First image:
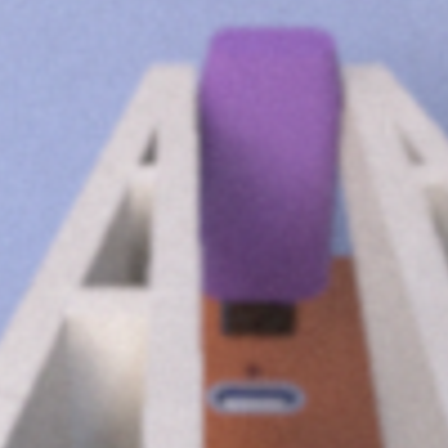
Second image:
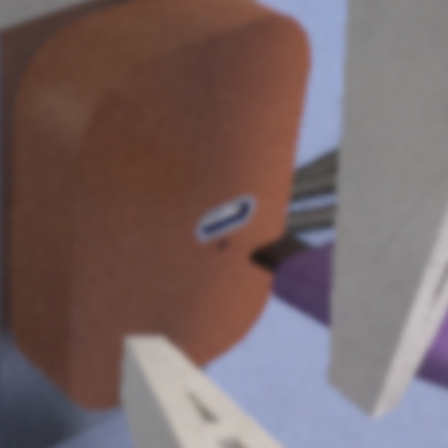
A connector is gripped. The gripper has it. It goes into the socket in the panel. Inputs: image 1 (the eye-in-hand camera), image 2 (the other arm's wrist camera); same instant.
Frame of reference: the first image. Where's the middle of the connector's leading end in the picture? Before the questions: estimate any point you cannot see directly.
x=257, y=332
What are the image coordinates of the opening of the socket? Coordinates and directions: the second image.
x=226, y=218
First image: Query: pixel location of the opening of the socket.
x=255, y=397
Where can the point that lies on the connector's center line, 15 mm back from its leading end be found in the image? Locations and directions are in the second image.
x=352, y=291
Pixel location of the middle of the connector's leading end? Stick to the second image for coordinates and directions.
x=270, y=247
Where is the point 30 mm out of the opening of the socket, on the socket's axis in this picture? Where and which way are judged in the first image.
x=263, y=164
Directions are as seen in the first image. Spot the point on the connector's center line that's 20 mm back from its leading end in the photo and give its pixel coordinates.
x=265, y=184
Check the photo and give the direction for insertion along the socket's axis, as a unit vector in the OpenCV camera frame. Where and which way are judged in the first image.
[0.00, 0.86, 0.51]
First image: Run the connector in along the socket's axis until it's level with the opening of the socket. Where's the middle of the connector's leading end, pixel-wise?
x=255, y=397
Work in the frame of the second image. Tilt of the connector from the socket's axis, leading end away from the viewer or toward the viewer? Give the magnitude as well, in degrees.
Away, 4°
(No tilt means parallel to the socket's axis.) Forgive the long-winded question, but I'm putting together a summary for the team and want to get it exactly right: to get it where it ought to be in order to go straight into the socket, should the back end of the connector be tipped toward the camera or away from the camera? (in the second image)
Away
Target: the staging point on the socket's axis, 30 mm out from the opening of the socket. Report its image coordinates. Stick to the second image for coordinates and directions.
x=386, y=323
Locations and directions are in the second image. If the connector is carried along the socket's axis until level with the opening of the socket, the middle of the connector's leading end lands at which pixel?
x=226, y=218
